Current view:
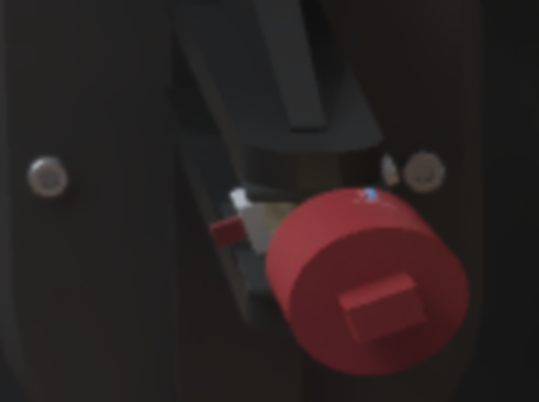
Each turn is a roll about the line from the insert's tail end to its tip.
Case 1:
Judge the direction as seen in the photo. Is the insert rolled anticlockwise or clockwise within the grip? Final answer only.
anticlockwise
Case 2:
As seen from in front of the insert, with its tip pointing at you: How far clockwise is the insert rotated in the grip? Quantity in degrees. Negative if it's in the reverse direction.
-20
